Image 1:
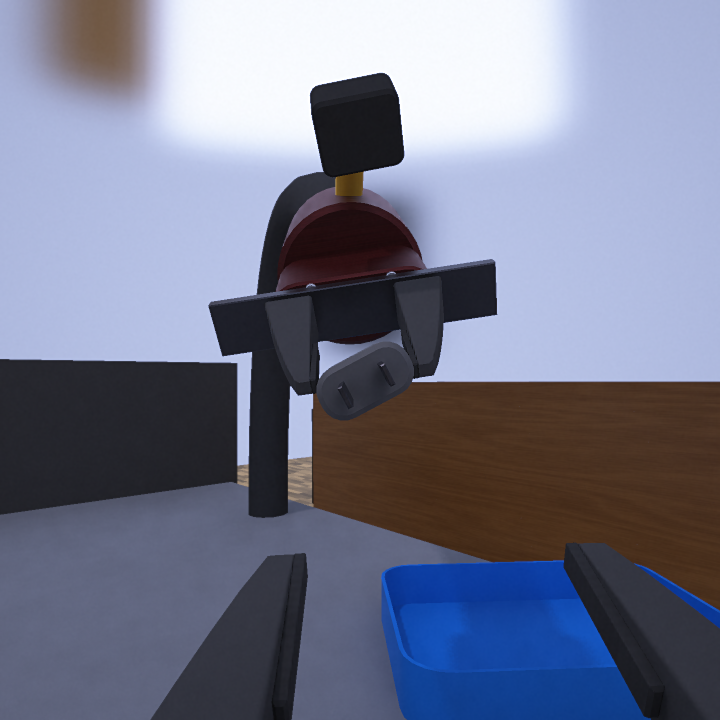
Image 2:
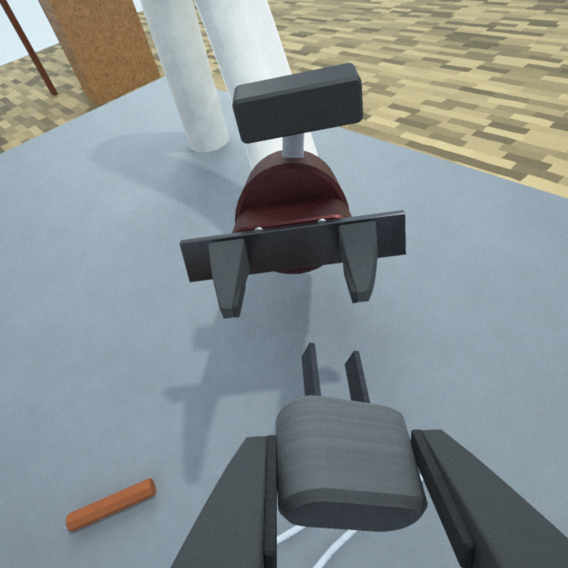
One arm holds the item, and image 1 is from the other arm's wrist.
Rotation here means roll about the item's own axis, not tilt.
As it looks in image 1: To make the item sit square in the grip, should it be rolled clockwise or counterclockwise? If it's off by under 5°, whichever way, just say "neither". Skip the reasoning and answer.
Clockwise
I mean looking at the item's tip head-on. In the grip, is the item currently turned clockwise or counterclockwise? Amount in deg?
19° counterclockwise
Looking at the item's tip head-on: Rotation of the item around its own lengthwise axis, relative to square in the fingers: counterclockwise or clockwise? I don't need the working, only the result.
Counterclockwise
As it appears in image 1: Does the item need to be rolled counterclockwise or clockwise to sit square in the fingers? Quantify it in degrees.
19° clockwise
